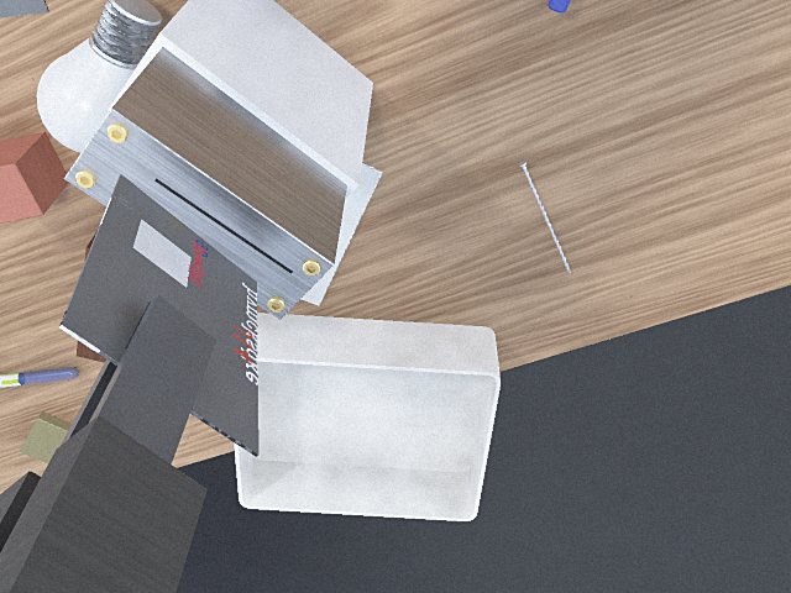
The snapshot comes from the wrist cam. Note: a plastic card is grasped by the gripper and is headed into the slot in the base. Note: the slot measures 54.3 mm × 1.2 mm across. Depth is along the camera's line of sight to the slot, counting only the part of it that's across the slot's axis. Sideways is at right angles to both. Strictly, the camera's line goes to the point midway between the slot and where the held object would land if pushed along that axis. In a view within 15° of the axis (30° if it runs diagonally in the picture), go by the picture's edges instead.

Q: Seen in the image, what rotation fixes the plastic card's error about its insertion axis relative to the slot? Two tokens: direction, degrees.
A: anticlockwise 7
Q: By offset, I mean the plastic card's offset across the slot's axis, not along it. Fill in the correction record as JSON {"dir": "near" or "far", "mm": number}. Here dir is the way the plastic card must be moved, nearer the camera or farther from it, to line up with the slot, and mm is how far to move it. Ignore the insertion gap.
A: {"dir": "far", "mm": 3}
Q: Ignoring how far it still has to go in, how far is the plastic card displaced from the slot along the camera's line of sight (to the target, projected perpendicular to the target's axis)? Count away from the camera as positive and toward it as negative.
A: -3 mm
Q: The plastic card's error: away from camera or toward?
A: Toward the camera.
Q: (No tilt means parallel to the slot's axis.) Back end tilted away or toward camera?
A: toward
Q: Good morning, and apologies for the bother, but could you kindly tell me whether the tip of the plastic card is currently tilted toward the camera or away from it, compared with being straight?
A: Away
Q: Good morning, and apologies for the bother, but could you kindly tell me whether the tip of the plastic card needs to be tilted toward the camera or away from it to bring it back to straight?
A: Toward
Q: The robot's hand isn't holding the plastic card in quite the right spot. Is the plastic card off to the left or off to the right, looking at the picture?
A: It's off to the left.
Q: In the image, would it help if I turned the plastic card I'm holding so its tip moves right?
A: Yes
